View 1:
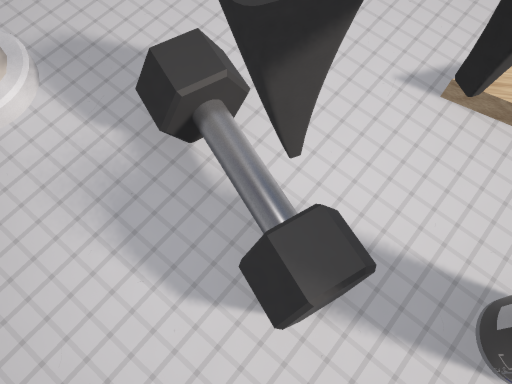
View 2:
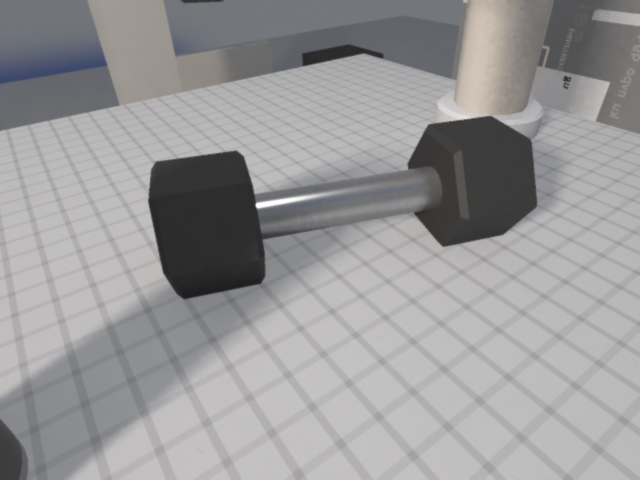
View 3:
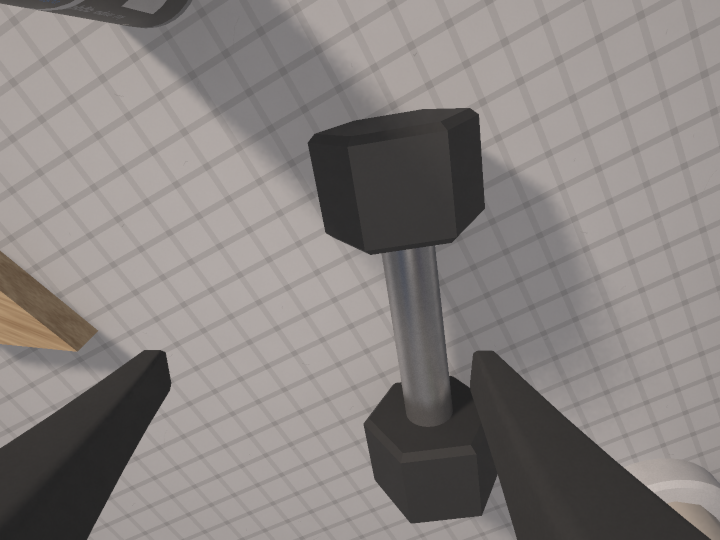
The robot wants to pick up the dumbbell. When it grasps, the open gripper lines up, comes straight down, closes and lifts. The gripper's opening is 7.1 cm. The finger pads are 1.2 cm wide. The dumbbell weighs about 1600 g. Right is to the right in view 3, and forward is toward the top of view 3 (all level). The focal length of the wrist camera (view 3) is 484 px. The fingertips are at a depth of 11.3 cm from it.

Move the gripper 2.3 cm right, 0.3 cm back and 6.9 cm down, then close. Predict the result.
The fingers miss it, and close on air.

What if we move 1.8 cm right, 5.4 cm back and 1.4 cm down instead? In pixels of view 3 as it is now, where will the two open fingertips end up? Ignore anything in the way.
[272, 491] and [505, 492]

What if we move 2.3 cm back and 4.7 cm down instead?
[230, 347] and [436, 347]

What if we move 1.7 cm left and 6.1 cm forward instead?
[27, 90] and [408, 90]
